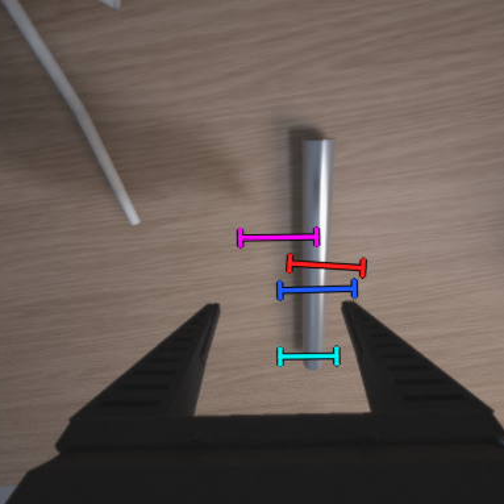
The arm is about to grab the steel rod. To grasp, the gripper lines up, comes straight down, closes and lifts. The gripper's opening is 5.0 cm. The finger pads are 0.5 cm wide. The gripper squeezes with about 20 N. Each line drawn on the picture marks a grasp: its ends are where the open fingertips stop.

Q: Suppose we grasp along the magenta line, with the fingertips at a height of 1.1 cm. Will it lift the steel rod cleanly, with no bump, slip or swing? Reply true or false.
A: false
